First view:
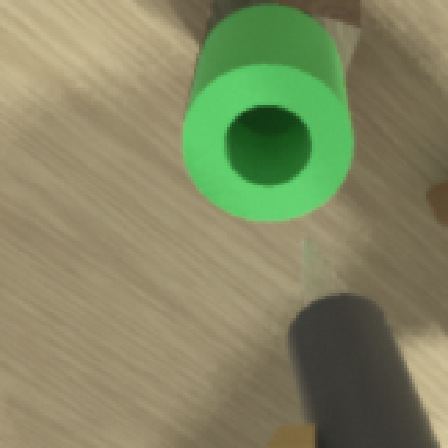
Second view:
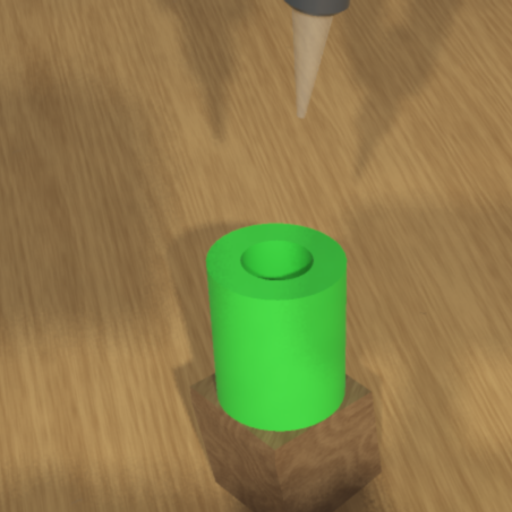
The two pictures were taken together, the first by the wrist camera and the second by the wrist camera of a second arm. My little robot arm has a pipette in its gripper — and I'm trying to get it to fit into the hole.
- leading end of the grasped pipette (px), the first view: [307, 240]
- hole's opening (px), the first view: [267, 146]
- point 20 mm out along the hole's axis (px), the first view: [266, 199]
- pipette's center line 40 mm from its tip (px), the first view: [367, 430]
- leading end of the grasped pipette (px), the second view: [301, 116]
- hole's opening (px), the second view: [277, 260]
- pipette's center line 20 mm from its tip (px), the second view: [312, 16]
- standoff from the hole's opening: 34.2 mm
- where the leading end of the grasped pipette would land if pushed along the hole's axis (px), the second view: [303, 266]
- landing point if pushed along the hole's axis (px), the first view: [302, 141]
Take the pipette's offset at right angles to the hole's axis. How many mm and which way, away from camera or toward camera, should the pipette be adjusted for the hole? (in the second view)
2.5 mm away from the camera.
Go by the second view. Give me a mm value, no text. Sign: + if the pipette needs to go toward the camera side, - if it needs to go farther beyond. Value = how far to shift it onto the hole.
-2.5
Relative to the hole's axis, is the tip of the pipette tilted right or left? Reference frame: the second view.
left
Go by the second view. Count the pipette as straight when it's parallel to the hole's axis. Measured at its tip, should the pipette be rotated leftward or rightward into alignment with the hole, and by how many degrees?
Rightward, 6°
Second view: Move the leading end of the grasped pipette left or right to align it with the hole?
left
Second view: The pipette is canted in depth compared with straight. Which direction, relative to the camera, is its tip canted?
Away from the camera
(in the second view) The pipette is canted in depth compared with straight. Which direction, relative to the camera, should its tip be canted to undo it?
Toward the camera
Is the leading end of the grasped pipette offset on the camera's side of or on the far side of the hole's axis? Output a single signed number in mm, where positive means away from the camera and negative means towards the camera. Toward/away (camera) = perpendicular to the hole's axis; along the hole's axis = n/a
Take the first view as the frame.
-0.8
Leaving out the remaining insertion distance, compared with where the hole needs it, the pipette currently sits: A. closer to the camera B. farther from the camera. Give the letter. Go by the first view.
A
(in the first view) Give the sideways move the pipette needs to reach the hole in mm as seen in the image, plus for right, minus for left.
-5.8 mm
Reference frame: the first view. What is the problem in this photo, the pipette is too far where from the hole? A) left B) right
B
